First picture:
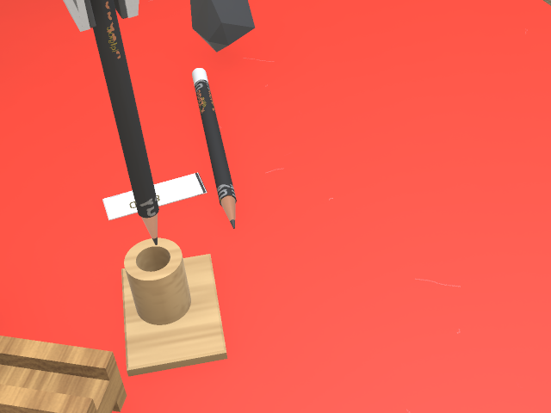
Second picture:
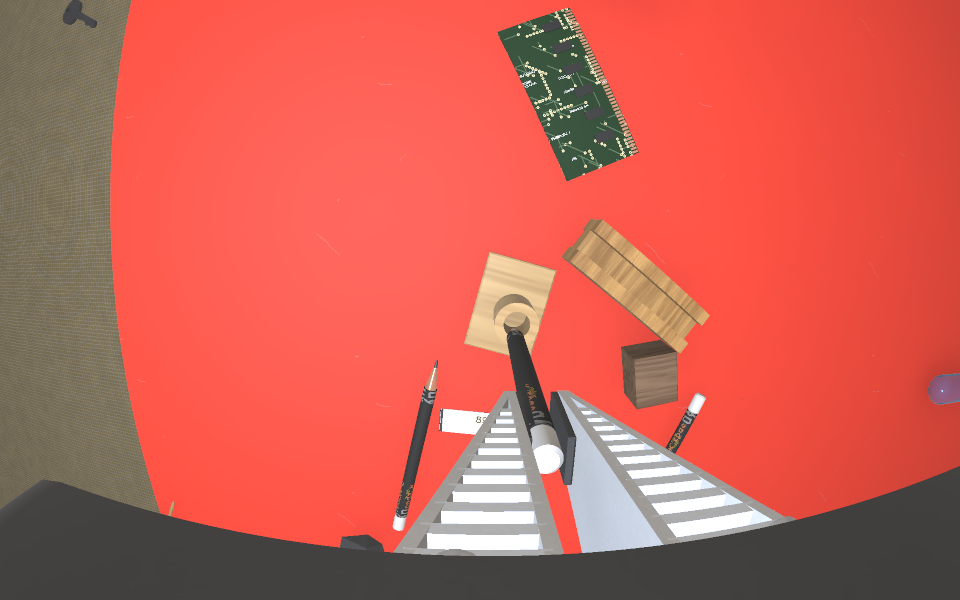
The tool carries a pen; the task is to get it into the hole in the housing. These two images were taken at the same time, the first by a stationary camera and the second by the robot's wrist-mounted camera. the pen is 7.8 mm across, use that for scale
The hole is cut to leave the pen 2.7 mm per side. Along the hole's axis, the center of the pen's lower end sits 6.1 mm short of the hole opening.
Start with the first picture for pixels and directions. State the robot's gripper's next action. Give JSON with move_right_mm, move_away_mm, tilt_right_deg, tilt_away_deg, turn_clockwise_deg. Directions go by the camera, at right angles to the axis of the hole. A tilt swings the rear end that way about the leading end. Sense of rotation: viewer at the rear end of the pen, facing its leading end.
{"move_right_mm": -2.4, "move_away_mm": -0.8, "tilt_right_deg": 0, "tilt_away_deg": 0, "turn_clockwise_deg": 0}
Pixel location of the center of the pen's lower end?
(156, 244)
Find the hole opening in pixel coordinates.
(153, 258)
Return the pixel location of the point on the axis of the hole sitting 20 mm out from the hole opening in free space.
(144, 221)
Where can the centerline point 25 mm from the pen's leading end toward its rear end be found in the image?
(144, 195)
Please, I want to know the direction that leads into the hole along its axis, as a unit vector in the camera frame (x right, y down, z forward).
[0.07, 0.73, 0.68]
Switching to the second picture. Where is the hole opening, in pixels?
(516, 324)
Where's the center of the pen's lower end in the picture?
(512, 328)
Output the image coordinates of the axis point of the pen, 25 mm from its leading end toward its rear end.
(516, 342)
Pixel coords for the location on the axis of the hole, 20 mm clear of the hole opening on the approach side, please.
(520, 335)
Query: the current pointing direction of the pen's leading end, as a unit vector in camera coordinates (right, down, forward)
[0.00, -0.18, 0.98]
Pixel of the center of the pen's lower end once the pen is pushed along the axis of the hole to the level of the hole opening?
(511, 325)
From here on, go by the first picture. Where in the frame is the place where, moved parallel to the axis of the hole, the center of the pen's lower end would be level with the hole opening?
(158, 255)
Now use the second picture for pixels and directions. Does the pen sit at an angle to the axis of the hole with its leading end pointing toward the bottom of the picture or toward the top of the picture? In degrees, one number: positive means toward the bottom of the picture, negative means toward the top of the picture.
0.0
